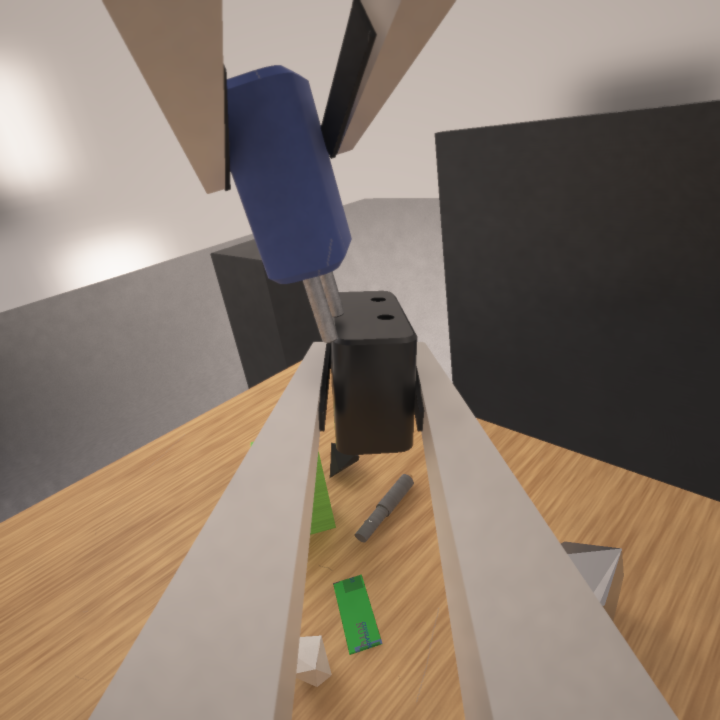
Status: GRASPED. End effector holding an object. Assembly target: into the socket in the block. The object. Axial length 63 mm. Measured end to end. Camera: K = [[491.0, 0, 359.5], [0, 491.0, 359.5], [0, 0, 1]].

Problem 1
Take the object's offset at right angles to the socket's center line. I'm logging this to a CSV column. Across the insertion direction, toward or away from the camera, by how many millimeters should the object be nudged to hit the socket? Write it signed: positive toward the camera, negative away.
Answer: -20.3
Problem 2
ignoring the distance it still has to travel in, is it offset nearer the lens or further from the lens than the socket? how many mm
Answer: nearer the lens, 20.3 mm
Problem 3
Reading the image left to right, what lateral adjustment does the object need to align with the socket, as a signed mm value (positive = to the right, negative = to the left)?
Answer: +14.3 mm
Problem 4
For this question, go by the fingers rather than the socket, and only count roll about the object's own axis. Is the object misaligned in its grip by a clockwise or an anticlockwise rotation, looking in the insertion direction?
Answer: Clockwise
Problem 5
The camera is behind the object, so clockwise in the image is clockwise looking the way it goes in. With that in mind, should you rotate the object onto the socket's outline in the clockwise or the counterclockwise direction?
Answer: Rotate it in the counterclockwise direction.
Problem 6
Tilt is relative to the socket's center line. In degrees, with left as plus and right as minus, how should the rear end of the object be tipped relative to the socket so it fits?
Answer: -14°
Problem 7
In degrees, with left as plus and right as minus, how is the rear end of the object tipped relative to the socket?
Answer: +14°
